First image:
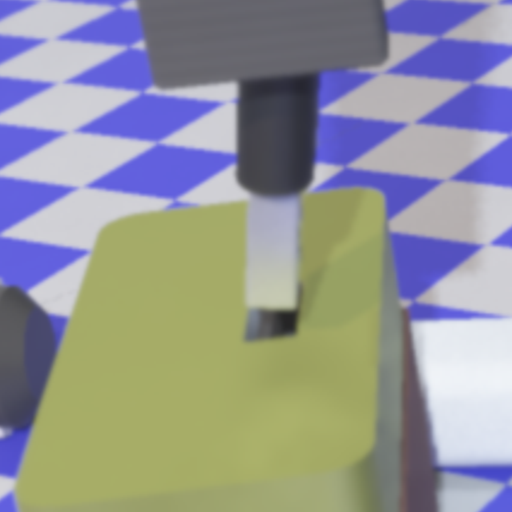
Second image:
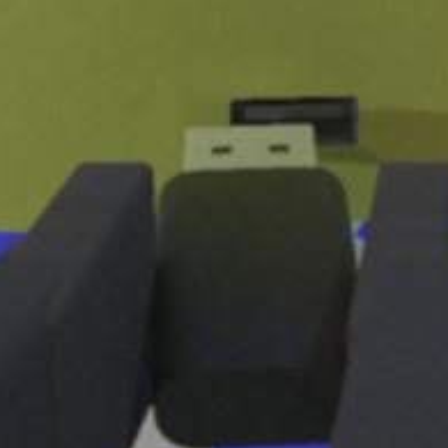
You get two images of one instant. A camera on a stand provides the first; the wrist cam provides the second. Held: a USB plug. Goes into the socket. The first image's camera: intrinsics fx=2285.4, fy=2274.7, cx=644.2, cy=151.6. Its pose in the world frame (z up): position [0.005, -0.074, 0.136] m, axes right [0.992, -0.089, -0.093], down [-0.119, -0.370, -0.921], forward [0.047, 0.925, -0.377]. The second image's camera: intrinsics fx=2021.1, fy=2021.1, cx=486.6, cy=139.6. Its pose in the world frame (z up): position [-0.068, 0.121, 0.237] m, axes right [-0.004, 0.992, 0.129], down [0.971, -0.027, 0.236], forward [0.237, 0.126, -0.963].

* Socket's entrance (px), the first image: (274, 310)
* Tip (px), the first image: (274, 281)
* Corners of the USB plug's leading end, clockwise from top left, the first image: (254, 254), (301, 256), (295, 310), (245, 308)
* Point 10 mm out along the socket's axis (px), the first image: (257, 216)
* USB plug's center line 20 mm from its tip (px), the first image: (279, 81)
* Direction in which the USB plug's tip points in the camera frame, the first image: [-0.08, 0.93, 0.36]
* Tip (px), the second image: (249, 146)
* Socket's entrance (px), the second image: (294, 122)
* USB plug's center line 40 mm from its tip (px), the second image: (261, 354)
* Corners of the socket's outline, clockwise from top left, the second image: (229, 98), (358, 95), (358, 146), (230, 149)
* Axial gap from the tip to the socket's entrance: 5.0 mm
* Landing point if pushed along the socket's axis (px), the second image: (249, 134)
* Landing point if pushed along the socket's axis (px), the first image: (282, 329)

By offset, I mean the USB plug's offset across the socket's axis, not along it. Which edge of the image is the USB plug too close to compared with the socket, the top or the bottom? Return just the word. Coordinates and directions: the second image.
bottom

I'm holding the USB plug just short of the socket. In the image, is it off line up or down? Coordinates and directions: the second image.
down

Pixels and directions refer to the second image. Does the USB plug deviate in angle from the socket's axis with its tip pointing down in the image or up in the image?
Up

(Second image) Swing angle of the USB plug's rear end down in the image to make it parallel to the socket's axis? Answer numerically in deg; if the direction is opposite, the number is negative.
-10
